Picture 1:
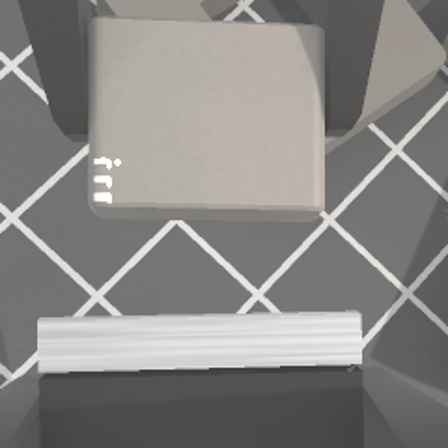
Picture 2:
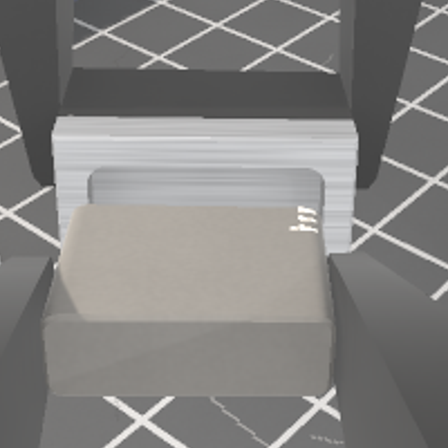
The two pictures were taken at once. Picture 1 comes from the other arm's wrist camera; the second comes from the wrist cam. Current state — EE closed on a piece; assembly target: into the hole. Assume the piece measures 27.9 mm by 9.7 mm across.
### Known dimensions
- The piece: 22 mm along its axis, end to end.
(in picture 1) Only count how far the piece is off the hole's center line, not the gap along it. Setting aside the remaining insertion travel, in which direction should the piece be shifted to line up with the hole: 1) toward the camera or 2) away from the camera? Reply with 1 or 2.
2

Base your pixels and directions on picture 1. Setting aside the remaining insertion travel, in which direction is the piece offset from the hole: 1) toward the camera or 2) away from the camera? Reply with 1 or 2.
1

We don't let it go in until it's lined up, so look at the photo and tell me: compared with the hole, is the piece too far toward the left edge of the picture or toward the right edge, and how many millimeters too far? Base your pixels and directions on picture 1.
Toward the right edge, 1.0 mm
